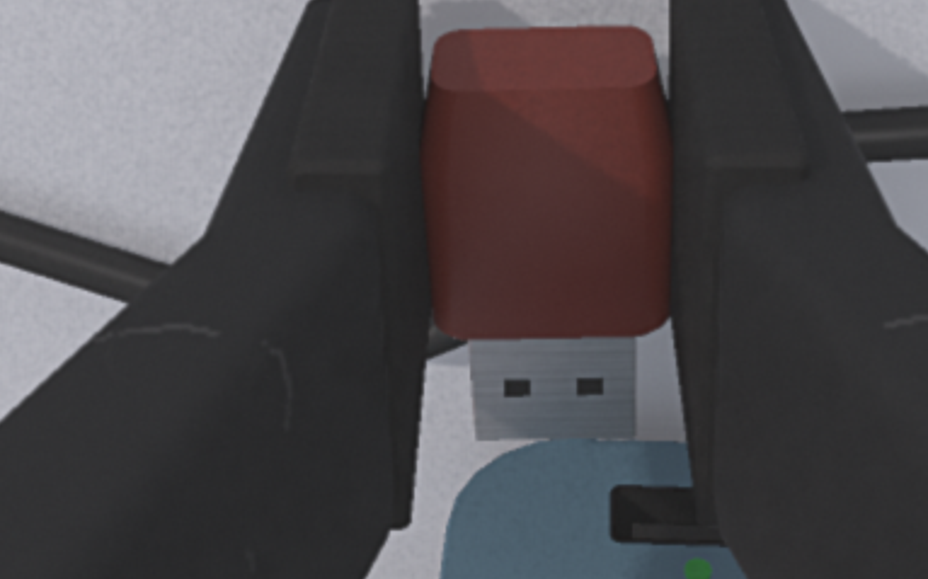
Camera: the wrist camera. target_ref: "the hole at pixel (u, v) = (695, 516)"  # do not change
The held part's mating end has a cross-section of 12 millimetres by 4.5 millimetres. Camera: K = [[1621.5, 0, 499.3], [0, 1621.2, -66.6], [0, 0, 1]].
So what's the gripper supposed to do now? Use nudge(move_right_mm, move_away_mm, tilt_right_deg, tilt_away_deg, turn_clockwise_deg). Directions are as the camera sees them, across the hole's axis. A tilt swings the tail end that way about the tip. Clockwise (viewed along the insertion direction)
nudge(10.7, -1.6, 0, 3, 3)

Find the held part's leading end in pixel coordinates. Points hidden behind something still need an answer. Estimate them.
[554, 418]

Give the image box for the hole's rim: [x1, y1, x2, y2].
[613, 488, 780, 545]

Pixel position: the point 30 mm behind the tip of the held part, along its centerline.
[544, 99]

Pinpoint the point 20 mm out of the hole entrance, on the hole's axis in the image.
[702, 315]

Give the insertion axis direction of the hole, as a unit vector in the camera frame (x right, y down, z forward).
[0.03, 0.88, 0.48]

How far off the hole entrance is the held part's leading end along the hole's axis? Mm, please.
8.2 mm

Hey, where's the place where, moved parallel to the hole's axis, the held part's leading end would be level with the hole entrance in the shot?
[556, 495]

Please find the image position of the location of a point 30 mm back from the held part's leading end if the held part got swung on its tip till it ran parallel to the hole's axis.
[546, 86]

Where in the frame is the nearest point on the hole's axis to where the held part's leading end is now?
[698, 438]
